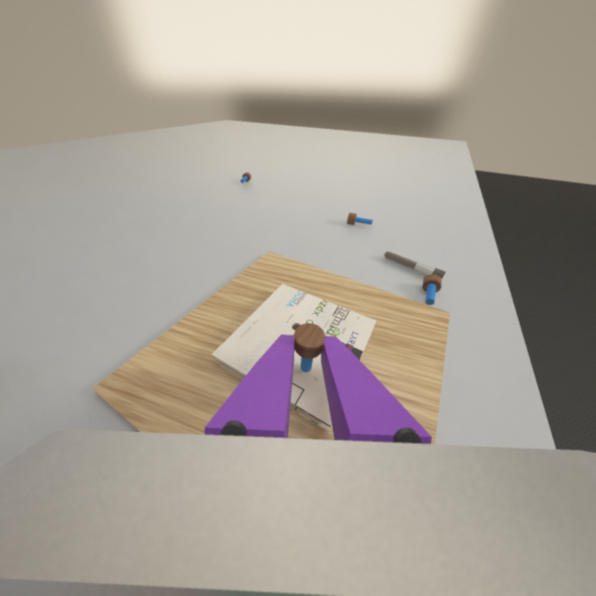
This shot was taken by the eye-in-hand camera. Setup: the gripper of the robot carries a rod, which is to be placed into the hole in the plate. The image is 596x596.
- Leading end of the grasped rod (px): (306, 367)
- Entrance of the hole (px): (296, 326)
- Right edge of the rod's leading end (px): (311, 367)
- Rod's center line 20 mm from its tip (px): (308, 348)
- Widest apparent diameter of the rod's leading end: 11 px
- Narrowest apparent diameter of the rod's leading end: 10 px
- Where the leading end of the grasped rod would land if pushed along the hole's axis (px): (305, 369)

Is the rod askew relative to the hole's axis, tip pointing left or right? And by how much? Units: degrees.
1° left

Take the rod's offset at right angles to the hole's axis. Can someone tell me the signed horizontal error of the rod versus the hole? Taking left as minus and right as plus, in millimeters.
+7.2 mm

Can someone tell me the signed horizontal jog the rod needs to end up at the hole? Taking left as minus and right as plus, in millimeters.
-7.2 mm

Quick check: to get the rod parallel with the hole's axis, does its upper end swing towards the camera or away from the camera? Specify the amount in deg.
3° away

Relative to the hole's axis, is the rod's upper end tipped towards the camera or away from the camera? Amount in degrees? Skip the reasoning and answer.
3° towards

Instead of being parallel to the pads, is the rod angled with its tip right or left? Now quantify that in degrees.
1° left

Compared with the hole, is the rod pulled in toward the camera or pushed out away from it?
Pulled in

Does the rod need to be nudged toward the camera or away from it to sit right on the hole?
Away from it
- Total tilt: 3°
